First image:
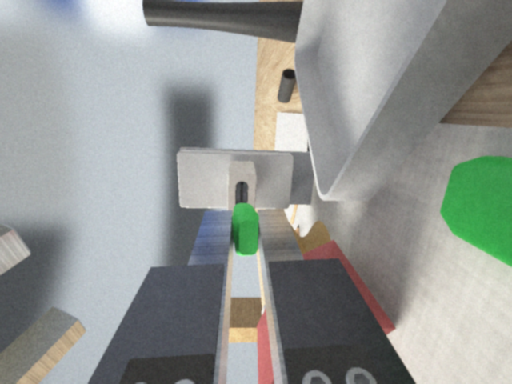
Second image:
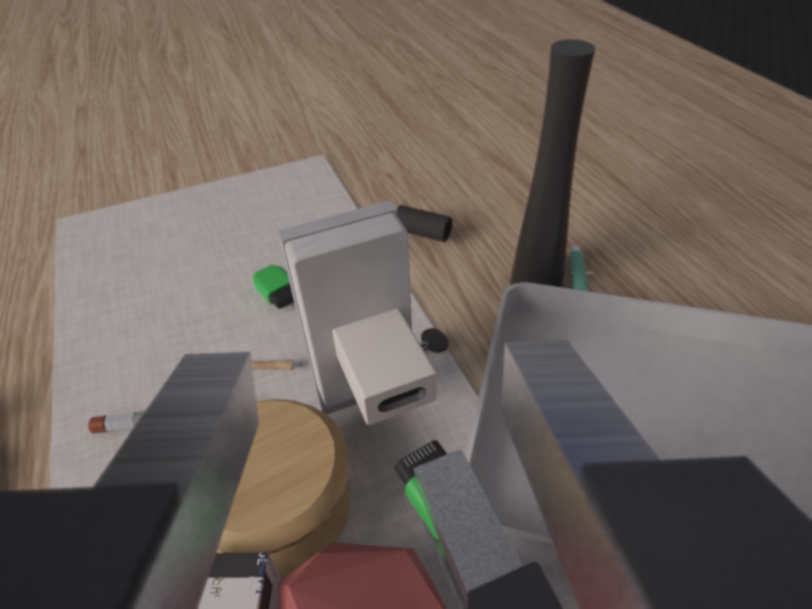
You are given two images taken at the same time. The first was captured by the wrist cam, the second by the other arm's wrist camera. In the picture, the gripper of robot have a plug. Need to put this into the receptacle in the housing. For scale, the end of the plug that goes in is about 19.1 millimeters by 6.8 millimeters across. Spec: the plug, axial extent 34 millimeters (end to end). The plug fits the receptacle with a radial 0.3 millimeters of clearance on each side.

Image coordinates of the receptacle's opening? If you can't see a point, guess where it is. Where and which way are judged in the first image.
x=241, y=196
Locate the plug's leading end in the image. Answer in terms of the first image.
x=241, y=218
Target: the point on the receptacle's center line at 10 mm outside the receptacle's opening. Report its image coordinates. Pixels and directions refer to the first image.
x=241, y=201
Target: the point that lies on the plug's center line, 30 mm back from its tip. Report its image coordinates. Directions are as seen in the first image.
x=247, y=235
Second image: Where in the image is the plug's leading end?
x=415, y=454
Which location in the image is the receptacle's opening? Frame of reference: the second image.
x=402, y=399
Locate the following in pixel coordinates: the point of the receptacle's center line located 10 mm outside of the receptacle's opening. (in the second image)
x=411, y=418
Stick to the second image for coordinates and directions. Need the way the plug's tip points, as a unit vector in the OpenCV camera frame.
[-0.54, -0.63, 0.55]
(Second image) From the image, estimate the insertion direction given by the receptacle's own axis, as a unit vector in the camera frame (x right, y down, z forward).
[-0.38, -0.63, 0.67]
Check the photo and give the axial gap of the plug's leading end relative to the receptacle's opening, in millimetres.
25 mm
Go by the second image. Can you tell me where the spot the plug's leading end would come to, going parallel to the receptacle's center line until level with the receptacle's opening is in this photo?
x=391, y=403
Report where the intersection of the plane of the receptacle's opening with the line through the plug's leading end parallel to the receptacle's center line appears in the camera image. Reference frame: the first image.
x=241, y=202
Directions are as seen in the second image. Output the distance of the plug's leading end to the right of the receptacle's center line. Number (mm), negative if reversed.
-5
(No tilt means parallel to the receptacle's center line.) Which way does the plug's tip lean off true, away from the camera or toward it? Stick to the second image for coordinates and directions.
Toward
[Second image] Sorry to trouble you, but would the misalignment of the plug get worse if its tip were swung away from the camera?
No
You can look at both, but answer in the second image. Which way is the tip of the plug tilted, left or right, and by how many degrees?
Left, 9 degrees
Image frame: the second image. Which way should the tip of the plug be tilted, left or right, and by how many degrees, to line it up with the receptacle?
Right, 9 degrees
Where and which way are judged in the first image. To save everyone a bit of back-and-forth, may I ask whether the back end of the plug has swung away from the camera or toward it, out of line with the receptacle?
Toward
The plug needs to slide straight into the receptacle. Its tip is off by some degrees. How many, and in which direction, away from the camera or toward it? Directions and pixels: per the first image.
10 degrees, away from the camera.
